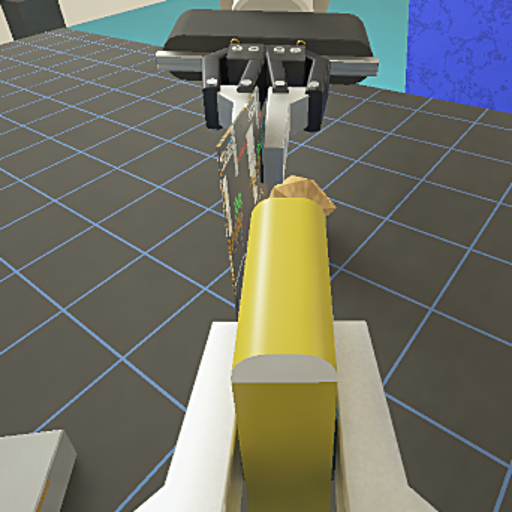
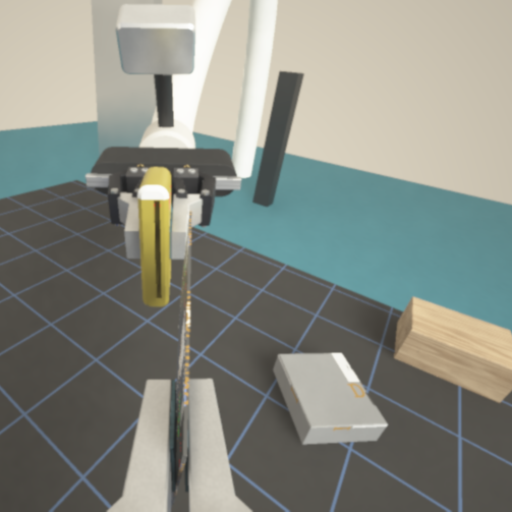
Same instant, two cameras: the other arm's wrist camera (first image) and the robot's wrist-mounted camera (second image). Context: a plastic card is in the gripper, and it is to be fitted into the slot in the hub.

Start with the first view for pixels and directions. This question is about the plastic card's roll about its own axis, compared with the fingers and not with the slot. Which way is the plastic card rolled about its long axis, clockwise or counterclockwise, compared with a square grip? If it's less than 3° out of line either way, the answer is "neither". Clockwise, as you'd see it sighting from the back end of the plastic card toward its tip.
clockwise
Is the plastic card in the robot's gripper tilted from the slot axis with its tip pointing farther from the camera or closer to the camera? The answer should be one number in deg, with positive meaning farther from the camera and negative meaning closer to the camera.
-14
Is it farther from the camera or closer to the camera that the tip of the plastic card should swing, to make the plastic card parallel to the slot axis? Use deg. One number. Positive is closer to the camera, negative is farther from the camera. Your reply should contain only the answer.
-14
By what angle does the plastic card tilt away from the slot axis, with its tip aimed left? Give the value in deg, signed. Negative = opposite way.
3
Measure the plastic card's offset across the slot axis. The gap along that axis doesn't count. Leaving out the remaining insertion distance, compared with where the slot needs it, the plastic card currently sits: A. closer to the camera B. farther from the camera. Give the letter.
A
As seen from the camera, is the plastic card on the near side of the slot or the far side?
near
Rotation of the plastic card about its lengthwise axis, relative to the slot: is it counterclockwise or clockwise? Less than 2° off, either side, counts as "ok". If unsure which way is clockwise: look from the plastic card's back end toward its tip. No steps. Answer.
clockwise
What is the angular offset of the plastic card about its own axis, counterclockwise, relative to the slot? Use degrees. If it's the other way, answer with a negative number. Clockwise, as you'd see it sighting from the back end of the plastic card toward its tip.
-3
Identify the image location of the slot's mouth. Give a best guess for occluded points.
[282, 312]
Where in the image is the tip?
[229, 249]
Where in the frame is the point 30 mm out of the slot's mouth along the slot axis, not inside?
[285, 227]
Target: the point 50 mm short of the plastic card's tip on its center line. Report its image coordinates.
[252, 180]
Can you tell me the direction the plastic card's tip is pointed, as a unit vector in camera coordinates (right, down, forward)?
[-0.03, 0.30, -0.95]
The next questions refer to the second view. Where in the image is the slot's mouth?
[157, 253]
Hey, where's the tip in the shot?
[185, 259]
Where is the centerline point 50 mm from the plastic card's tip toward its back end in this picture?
[181, 359]
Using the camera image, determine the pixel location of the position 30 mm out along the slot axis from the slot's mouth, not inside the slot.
[153, 287]
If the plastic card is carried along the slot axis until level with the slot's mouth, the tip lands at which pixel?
[185, 244]
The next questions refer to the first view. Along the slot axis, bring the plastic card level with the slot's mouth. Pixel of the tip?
[222, 295]
